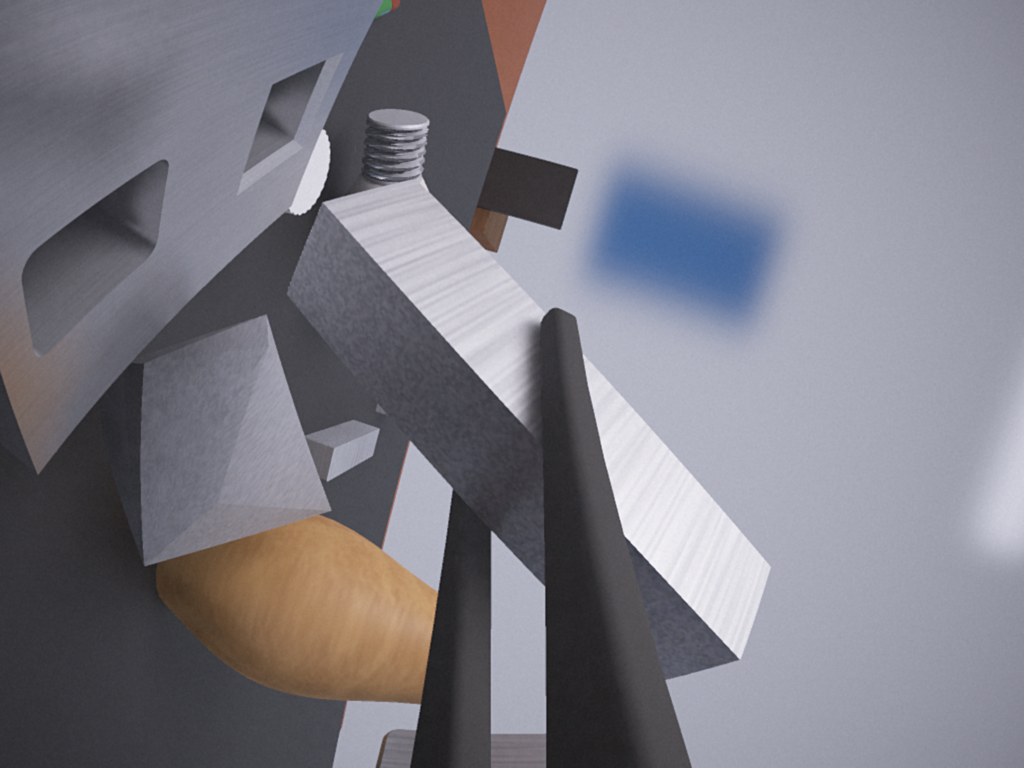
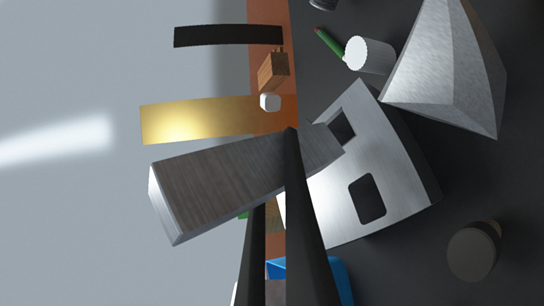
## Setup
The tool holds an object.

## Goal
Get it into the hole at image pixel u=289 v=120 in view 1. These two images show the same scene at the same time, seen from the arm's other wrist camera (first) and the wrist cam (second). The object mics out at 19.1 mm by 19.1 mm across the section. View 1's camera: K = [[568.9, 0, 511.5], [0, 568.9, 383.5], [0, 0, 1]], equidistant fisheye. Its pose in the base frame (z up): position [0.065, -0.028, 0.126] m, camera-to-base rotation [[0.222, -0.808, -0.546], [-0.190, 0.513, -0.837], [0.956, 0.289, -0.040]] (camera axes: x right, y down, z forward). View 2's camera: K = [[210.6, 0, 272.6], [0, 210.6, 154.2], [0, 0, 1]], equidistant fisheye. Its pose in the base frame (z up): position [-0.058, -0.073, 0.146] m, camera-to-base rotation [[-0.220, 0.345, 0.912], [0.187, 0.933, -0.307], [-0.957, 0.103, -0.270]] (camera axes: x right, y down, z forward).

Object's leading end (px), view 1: [348, 233]
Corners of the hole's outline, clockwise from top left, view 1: [275, 91], [335, 62], [301, 143], [245, 183]
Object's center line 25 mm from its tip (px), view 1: [453, 349]
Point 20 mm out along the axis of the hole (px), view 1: [378, 174]
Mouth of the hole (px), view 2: [336, 130]
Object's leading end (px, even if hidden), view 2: [322, 147]
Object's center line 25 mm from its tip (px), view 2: [294, 158]
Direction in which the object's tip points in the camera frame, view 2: [0.68, -0.23, 0.70]
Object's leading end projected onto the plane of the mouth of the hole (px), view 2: [348, 152]
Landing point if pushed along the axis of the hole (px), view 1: [232, 160]
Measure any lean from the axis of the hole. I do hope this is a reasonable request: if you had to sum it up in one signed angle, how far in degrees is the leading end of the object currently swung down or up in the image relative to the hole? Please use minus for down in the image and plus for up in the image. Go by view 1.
+12.9°
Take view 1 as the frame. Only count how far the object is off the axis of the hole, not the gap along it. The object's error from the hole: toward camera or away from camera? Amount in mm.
Toward camera, 13.0 mm.
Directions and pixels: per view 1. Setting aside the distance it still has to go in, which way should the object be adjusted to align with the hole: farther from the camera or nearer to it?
Farther
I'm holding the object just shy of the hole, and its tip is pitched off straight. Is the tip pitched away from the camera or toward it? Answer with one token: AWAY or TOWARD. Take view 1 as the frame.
AWAY
